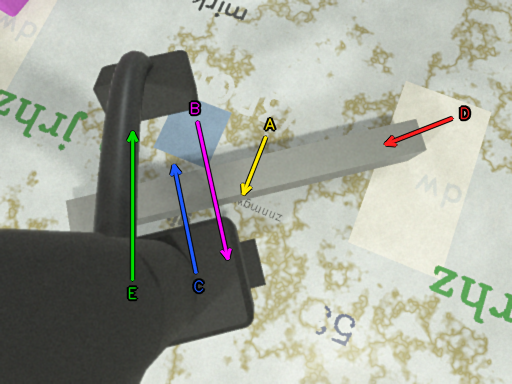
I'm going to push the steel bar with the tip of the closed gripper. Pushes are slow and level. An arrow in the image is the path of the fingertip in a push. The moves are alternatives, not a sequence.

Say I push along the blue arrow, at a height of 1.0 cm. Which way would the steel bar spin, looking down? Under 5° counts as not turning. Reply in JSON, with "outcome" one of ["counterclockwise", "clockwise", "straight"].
{"outcome": "clockwise"}

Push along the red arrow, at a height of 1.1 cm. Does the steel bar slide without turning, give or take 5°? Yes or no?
Yes

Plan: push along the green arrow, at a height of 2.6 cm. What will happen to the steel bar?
It slides, and turns clockwise by about 30° (seen from above).
